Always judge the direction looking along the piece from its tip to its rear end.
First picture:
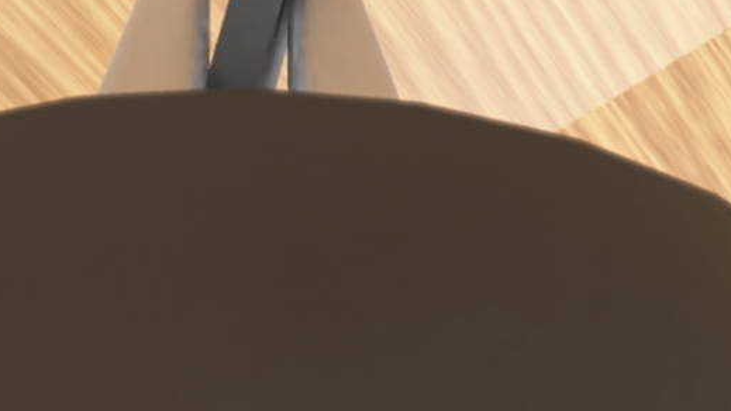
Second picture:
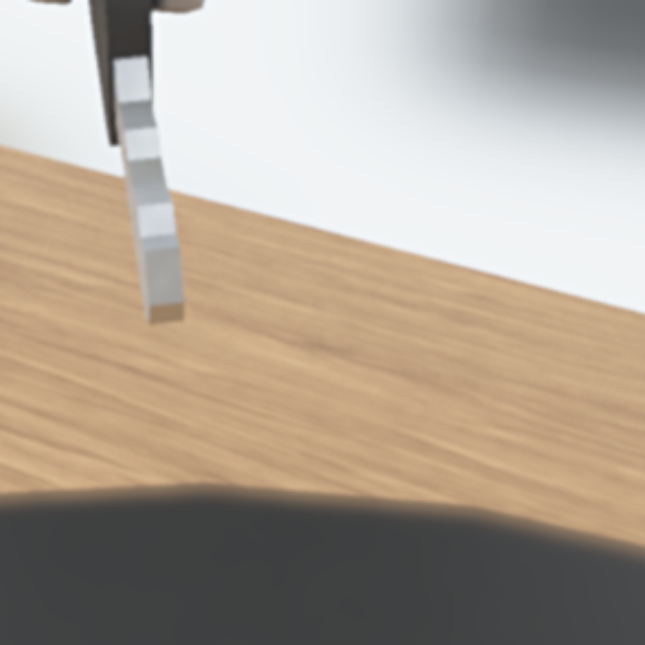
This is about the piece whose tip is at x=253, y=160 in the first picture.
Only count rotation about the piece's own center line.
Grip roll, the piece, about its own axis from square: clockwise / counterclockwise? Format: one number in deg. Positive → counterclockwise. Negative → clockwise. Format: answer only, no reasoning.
14
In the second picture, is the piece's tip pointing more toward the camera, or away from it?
Toward
